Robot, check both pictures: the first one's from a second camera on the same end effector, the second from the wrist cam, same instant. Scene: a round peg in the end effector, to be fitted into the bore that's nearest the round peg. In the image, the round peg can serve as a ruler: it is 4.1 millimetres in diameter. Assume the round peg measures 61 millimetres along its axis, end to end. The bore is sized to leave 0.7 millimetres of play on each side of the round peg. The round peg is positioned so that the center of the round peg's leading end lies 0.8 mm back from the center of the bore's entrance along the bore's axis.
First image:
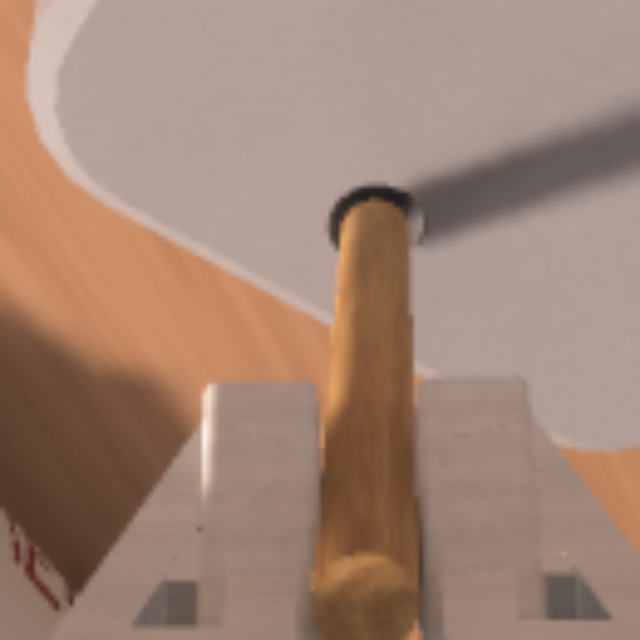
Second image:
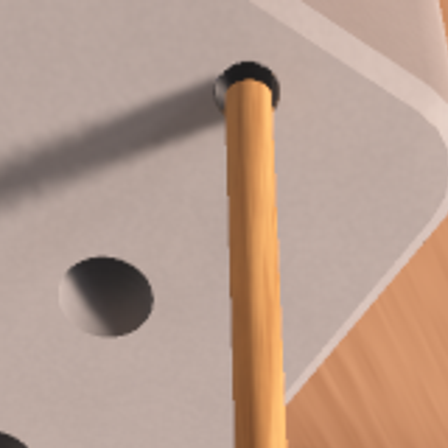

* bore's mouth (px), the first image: (377, 226)
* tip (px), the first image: (375, 234)
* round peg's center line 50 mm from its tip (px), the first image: (368, 506)
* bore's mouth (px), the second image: (247, 92)
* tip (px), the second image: (248, 97)
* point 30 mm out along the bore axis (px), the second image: (249, 292)
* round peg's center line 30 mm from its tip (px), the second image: (258, 394)
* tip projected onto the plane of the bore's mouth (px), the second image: (248, 92)
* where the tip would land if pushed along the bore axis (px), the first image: (375, 226)
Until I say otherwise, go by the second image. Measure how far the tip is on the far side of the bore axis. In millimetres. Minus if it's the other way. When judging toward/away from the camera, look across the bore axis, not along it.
0.0
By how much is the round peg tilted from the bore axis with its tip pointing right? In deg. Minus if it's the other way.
-1
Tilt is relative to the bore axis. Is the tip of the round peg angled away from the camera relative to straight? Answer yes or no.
no
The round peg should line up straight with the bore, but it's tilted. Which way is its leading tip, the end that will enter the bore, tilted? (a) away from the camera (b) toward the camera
b
